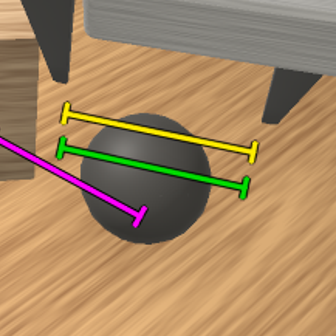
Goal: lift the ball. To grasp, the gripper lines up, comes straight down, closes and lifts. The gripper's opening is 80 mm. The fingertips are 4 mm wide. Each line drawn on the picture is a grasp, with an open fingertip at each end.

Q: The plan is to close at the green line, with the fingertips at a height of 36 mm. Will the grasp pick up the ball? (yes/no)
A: yes
